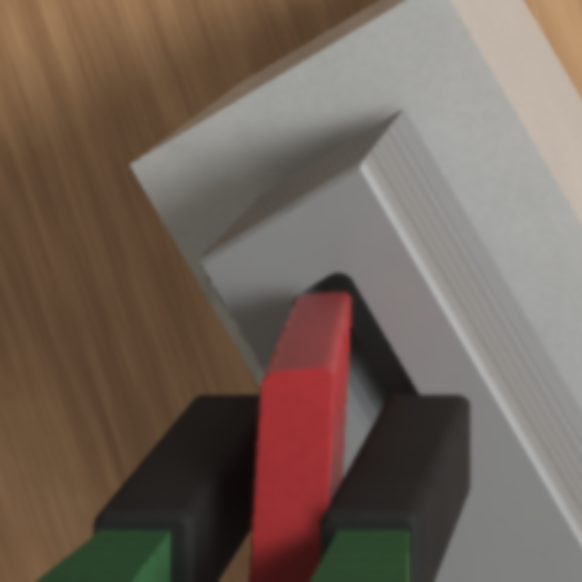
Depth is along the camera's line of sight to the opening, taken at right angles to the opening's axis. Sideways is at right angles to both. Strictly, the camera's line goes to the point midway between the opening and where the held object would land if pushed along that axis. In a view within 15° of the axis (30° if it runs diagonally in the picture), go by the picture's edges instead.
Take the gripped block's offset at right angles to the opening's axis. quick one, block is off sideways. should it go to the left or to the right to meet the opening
to the right
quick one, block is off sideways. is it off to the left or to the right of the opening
to the left
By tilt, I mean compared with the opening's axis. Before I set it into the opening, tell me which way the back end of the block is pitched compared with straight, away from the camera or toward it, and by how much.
Toward the camera by 15°
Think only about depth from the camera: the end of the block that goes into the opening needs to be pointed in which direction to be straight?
Toward the camera
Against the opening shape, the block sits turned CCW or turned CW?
CW
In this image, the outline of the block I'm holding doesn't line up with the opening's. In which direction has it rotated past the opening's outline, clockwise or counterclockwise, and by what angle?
Clockwise, 31°.
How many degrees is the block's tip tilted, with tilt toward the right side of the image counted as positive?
-5°
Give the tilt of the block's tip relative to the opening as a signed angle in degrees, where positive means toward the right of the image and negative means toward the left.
-5°
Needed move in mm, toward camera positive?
2 mm
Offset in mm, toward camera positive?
-2 mm
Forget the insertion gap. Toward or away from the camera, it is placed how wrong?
Too far away from the camera
